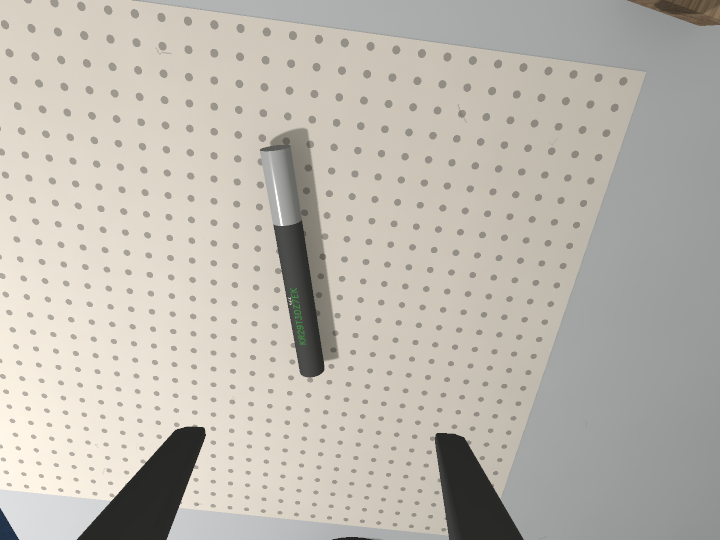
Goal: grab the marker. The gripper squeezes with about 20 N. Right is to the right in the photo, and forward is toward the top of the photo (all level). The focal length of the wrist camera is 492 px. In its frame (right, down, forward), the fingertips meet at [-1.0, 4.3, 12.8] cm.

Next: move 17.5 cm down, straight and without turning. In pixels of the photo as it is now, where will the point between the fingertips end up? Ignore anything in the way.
[347, 219]

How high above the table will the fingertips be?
-0.8 cm

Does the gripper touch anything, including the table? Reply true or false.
true

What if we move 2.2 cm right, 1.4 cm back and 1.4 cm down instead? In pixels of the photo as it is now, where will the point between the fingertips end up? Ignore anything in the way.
[398, 436]

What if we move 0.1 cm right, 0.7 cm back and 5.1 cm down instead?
[336, 349]

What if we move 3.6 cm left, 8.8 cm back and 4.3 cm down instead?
[251, 523]

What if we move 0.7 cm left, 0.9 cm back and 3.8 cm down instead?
[309, 373]
